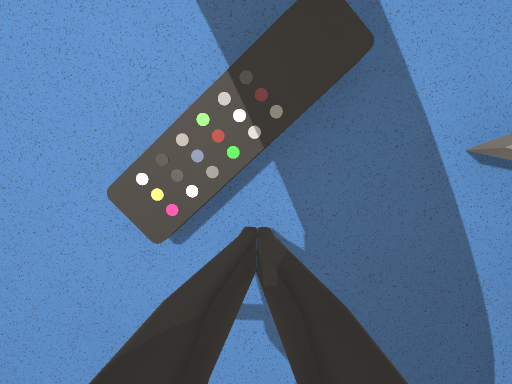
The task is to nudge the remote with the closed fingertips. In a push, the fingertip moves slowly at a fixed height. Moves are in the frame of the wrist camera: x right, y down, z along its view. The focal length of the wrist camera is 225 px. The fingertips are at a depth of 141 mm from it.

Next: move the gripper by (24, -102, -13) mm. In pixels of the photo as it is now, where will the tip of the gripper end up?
(299, 72)

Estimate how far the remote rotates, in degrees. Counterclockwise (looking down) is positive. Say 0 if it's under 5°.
17
